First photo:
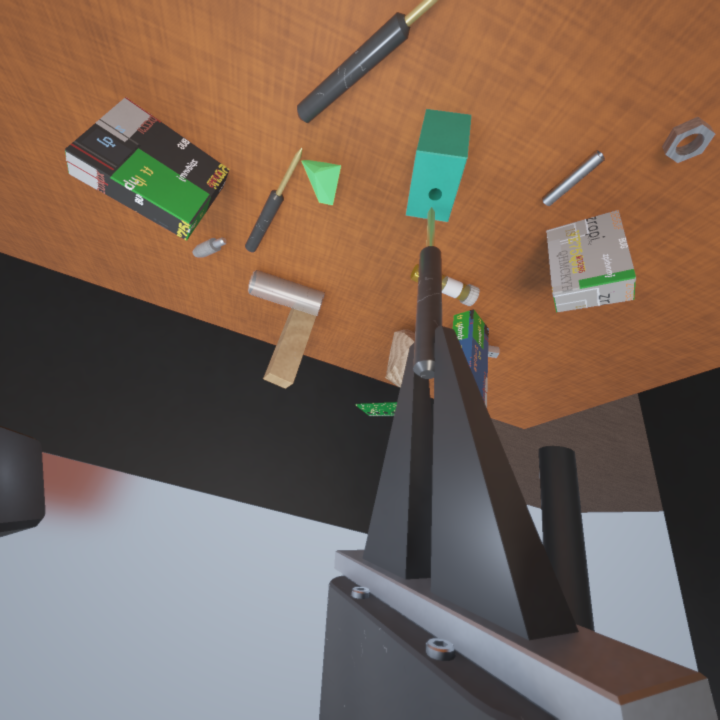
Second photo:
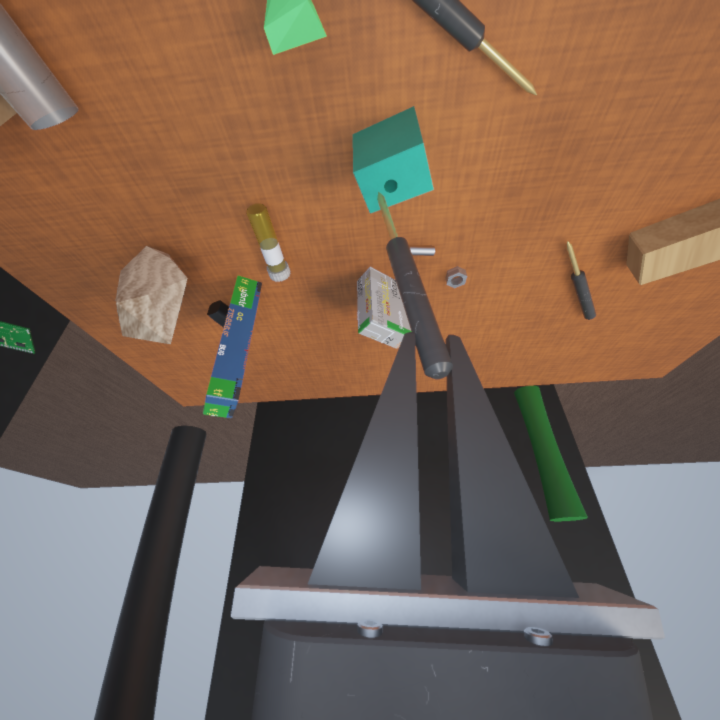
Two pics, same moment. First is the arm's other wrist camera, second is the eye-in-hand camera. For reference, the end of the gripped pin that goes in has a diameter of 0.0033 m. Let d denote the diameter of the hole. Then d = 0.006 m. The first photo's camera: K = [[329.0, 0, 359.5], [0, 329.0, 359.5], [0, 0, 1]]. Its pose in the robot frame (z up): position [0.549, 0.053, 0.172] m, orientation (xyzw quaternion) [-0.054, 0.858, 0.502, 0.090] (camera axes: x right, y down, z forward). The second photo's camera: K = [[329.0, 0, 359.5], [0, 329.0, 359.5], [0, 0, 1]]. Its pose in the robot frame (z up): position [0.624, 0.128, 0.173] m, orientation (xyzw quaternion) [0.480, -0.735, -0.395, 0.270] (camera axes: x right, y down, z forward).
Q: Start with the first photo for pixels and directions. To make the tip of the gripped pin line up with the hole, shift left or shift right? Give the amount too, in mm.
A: 0.7 mm right
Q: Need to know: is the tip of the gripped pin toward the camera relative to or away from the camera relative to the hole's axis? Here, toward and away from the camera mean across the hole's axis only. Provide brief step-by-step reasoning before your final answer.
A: The first photo: tip at [431, 207], hole at [435, 194]
The second photo: tip at [378, 192], hole at [390, 186]
Let g be the gap along the axis, d the offset away from the first photo's camera, and s the offset to the right in the first photo
s ≈ -0.7 mm
In the first photo it looks 5.4 mm out along the axis: 0.55 g + 0.84 d = 5.4
In the second photo it looks -5.6 mm across the axis (right is positive): -0.97 d + 0.25 s = -5.6
Solving: g = 1.3 mm, d = 5.6 mm
Final answer: away
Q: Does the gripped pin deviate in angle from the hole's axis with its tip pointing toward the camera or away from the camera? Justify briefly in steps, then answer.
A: If it were straight, the gripped pin would be seen about 35° from end-on
It's seen about 28° from end-on
Its rear end leans 35 - 28 = 7° toward the camera, so its tip points away from the camera
Final answer: away
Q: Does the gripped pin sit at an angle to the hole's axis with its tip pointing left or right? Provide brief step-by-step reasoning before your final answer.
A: Tip at [431, 207]
50 mm back along its center line: [429, 277]
If it were straight, that would be at [418, 288]
The difference has a component of 9.8 px right
At about 2.67 px/mm, that's 9.8 / 2.67 = 3.7 mm
Its rear end leans asin(3.7 / 50) = 4° that way, so its tip points left
Final answer: left
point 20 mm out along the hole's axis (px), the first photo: [430, 223]
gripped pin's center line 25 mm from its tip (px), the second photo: [390, 227]
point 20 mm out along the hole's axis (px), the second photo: [394, 213]
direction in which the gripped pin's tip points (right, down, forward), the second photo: [-0.16, -0.84, 0.52]
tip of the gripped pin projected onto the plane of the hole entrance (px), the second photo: [378, 190]
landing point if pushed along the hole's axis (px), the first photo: [431, 205]
